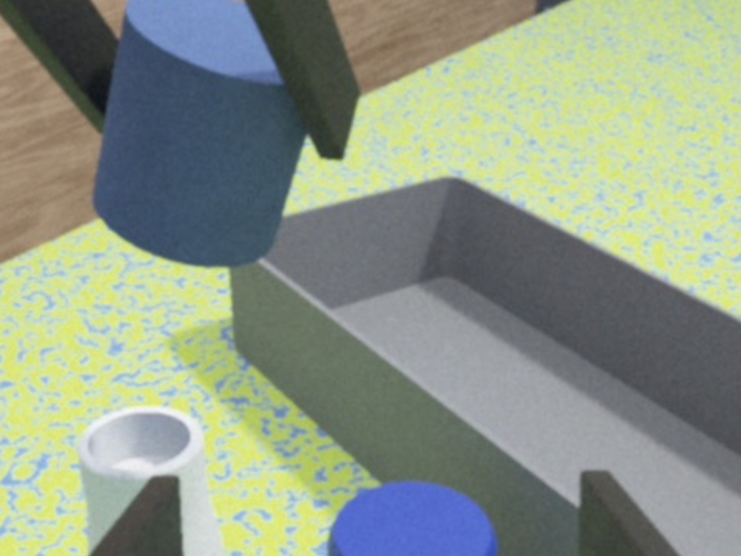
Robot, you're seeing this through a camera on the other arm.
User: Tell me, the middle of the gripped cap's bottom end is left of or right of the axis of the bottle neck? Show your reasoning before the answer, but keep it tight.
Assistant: Bottom at (185, 216), bottle neck at (139, 439)
Gap along the axis ≈ 47.3 mm
Pushed straight on, it lands at (208, 461)
Its miss has a component of 66.0 px right
Scale that way ≈ 5.51 px/mm
Offset = 66.0 / 5.51 = 12.0 mm
Answer: right

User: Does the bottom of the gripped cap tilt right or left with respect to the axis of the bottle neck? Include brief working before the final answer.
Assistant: Bottom at (185, 216)
20 mm back along its center line: (213, 98)
If it were straight, that would be at (172, 87)
The difference has a component of 38.7 px right
At about 6.92 px/mm, that's 38.7 / 6.92 = 5.6 mm
Its rear end leans asin(5.6 / 20) = 16° that way, so its bottom points left
Answer: left

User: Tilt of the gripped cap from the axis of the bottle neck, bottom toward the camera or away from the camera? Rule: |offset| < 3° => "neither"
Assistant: away

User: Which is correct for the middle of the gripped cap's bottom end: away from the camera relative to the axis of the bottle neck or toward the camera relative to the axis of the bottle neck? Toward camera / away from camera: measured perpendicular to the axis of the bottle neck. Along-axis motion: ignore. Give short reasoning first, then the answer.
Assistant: Bottom at (185, 216), bottle neck at (139, 439)
Gap along the axis ≈ 47.3 mm
Pushed straight on, it lands at (208, 461)
Its miss has a component of 29.9 px toward the camera
Scale that way ≈ 3.1 px/mm
Offset = 29.9 / 3.1 = 9.6 mm
Answer: toward
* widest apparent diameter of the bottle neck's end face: 122 px
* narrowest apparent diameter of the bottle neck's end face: 67 px
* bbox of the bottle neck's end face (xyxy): [78, 406, 199, 475]
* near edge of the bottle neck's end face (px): (142, 474)
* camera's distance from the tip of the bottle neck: 20.3 cm
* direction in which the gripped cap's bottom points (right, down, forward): [-0.30, 0.74, 0.60]
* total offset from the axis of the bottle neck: 15.4 mm
